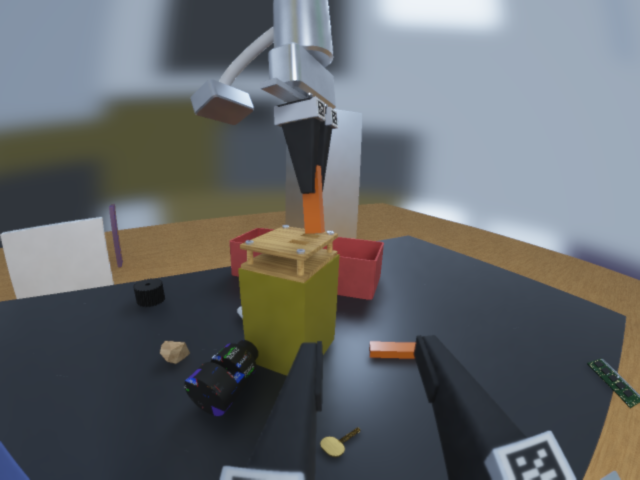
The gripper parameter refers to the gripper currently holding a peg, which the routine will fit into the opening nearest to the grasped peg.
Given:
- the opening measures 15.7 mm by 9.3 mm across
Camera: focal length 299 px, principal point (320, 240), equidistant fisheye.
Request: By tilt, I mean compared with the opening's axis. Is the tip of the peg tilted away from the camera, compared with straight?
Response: No
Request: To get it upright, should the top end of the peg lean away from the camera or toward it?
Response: toward
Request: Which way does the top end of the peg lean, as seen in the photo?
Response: Left
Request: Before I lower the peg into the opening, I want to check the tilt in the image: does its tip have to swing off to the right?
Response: No
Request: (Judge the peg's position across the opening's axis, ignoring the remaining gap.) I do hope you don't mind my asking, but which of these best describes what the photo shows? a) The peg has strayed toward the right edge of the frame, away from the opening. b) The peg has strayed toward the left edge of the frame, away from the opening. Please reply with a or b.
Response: a
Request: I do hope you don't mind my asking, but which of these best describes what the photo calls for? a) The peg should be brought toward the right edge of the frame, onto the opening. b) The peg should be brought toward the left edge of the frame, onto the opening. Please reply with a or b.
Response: b
